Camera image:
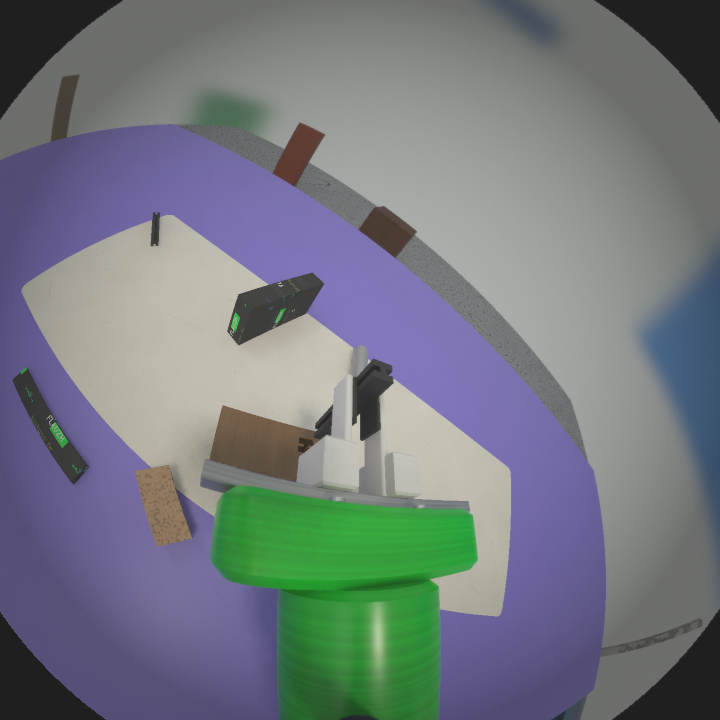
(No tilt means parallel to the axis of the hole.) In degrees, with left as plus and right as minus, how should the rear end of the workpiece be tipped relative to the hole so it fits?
-3.1°
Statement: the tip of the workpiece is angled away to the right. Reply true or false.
true
